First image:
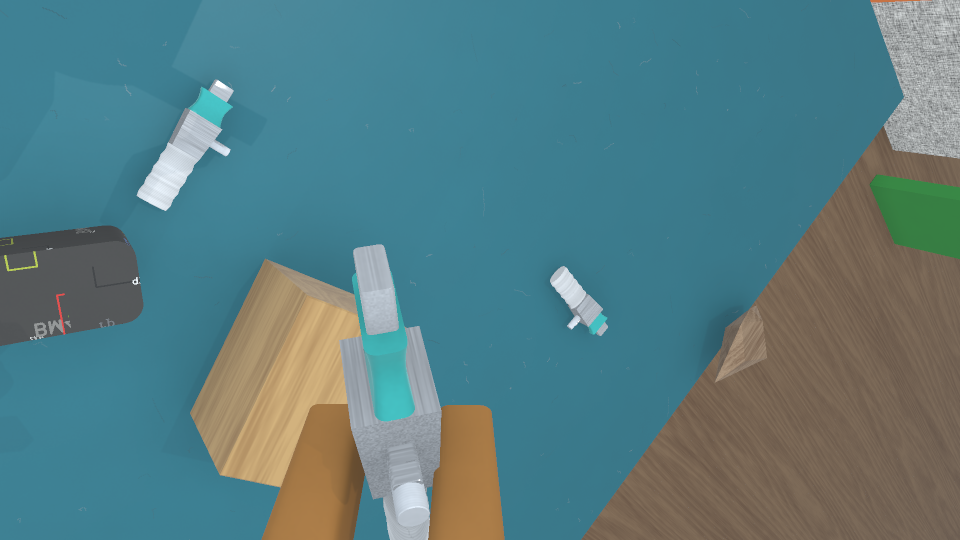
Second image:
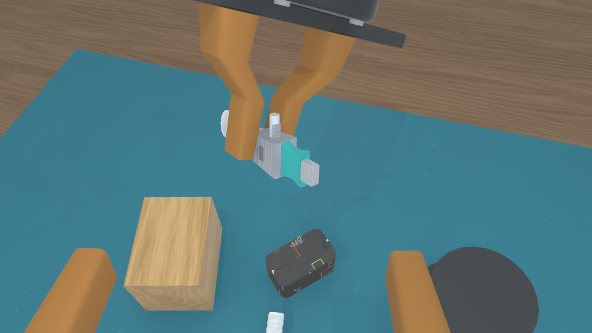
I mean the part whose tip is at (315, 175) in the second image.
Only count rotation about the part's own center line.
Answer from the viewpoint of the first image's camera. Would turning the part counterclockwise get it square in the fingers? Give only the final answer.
no

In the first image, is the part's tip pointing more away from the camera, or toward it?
toward

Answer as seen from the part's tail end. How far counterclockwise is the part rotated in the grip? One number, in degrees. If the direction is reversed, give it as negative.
-15.1

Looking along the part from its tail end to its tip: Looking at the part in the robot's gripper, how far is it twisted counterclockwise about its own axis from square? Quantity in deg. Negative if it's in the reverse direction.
-15.1
